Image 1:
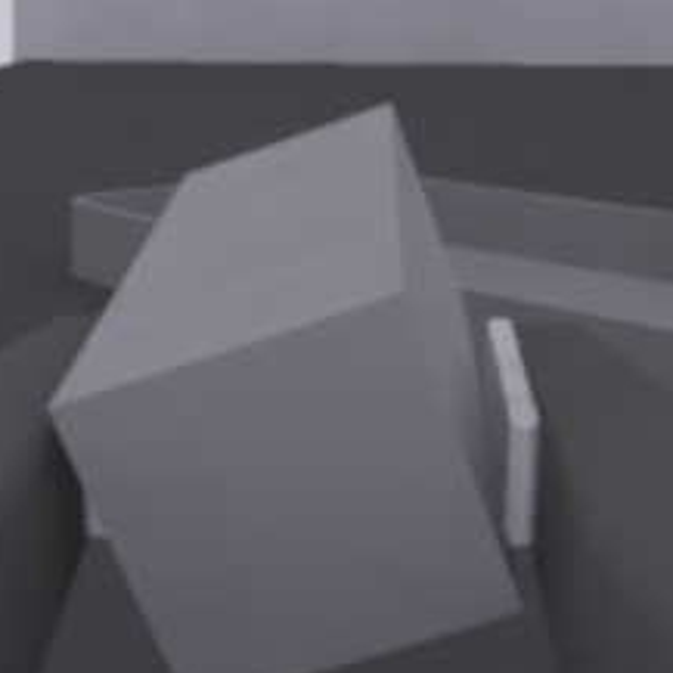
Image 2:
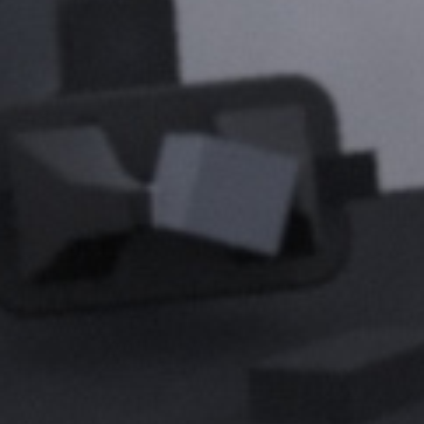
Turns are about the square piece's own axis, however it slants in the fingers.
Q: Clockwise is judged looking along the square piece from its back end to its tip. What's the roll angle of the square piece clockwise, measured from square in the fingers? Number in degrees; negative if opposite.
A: -20
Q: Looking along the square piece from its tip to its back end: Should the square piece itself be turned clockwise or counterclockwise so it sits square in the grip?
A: counterclockwise
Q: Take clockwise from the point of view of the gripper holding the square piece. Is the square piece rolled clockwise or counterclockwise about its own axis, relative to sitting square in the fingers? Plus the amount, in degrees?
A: counterclockwise, 20 degrees
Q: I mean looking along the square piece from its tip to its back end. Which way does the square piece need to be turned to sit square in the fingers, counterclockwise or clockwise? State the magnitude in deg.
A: counterclockwise, 20 degrees
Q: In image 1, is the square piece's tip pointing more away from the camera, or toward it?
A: away
